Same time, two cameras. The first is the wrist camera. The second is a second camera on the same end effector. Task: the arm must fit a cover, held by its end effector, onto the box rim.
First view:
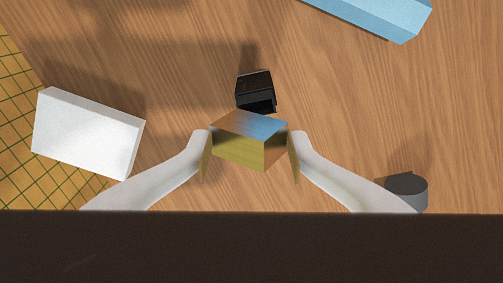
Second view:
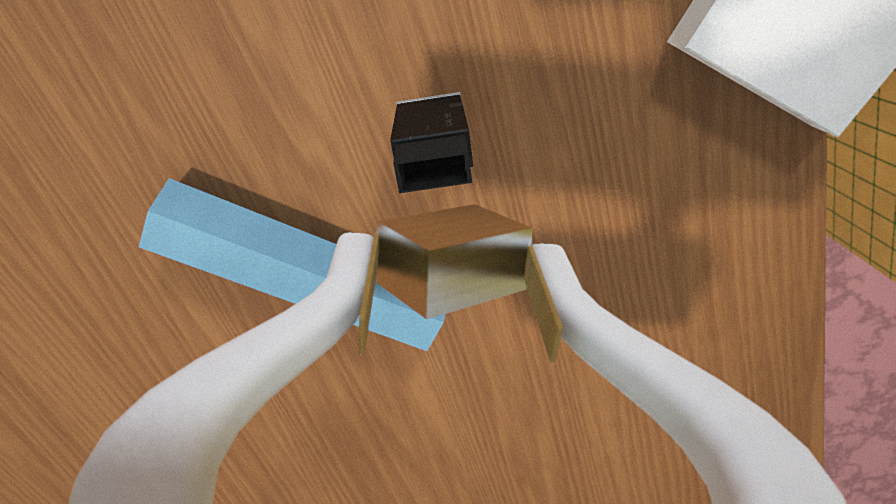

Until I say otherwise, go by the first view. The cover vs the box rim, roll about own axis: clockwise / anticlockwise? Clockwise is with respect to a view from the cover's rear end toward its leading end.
Clockwise
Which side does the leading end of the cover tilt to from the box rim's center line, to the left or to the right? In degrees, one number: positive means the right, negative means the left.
+34
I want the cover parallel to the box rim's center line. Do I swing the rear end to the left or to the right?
Right
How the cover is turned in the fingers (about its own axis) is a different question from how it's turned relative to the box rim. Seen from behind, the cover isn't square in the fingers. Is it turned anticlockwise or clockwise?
anticlockwise
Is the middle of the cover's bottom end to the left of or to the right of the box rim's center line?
Right
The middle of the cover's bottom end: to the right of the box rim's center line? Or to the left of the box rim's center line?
Right
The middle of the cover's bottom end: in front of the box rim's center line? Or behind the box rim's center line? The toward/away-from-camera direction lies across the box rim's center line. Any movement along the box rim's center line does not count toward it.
In front
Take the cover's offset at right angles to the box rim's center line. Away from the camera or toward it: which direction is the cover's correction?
Away from the camera.
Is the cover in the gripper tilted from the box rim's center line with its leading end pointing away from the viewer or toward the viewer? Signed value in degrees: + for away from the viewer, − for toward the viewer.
-4
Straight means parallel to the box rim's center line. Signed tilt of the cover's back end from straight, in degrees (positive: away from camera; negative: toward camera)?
+4°
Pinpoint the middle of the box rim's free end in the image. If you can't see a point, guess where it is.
(256, 108)
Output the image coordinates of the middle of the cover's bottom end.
(261, 128)
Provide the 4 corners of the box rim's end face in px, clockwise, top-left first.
(235, 104), (273, 97), (276, 112), (239, 120)
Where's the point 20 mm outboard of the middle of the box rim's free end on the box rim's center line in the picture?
(257, 121)
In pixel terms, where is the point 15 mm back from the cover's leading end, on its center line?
(242, 143)
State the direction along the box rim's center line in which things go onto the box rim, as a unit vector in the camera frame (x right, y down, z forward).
[0.00, -0.41, 0.91]
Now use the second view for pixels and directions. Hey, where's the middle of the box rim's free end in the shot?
(433, 173)
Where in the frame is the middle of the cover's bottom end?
(426, 241)
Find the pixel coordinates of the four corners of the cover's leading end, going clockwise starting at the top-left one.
(375, 220), (473, 203), (470, 259), (375, 282)
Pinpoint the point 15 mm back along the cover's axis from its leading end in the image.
(468, 264)
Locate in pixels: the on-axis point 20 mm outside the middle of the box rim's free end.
(434, 201)
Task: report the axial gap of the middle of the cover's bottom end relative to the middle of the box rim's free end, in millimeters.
36.5 mm
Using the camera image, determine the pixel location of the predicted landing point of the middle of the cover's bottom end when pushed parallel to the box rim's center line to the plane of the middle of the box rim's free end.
(426, 182)
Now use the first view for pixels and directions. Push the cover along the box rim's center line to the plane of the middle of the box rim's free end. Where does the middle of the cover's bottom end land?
(259, 103)
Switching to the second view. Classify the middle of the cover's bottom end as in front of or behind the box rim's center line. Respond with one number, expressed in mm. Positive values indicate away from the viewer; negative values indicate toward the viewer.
+2.7
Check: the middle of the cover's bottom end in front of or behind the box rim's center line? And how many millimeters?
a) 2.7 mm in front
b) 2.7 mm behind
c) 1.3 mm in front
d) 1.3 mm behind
b
